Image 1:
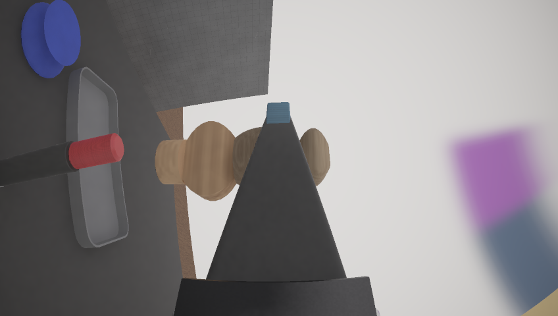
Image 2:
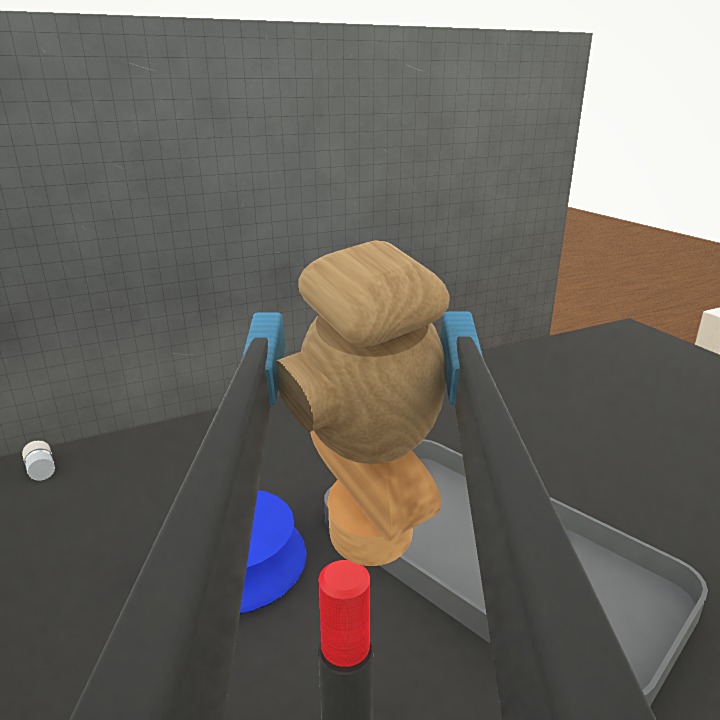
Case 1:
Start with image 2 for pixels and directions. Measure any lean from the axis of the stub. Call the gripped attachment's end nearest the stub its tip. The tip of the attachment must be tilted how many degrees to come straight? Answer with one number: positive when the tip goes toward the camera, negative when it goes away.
+13°
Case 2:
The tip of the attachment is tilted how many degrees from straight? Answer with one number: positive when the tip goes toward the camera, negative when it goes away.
-13°
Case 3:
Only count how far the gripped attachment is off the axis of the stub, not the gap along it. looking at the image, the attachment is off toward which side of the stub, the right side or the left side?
the right side
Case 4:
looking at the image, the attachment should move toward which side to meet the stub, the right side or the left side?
the left side
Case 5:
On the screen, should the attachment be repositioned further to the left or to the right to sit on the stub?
It should be repositioned further to the left.
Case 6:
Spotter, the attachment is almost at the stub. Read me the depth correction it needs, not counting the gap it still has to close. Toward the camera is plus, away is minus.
-12.3 mm
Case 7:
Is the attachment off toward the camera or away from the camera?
toward the camera
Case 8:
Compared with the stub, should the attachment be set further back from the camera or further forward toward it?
Further back
